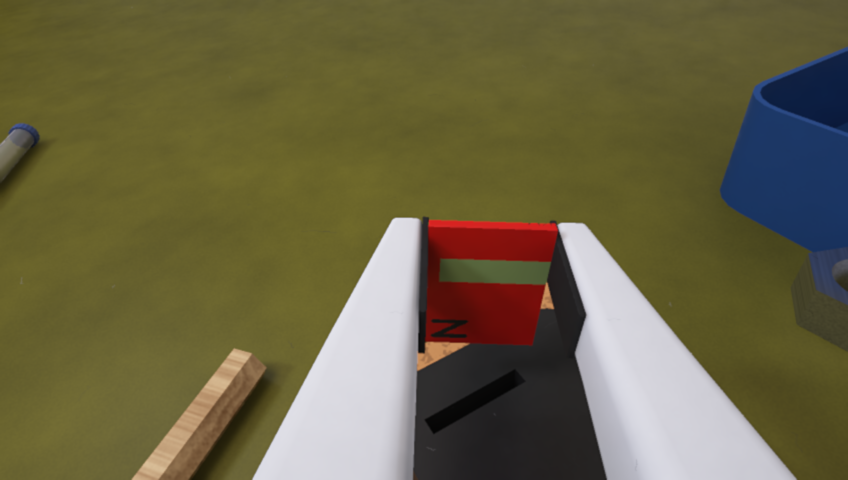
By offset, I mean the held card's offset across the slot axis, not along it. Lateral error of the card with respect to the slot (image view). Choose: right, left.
Right
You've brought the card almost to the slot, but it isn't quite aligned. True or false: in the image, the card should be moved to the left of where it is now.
True
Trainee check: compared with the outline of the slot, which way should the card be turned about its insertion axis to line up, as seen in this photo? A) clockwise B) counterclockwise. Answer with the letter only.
B
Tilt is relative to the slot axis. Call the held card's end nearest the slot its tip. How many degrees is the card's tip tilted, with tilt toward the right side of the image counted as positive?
-6°
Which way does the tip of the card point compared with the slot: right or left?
Left
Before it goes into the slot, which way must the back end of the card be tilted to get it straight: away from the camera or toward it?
The back end must be tilted 3° toward the camera.
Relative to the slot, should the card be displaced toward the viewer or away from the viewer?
Toward the viewer
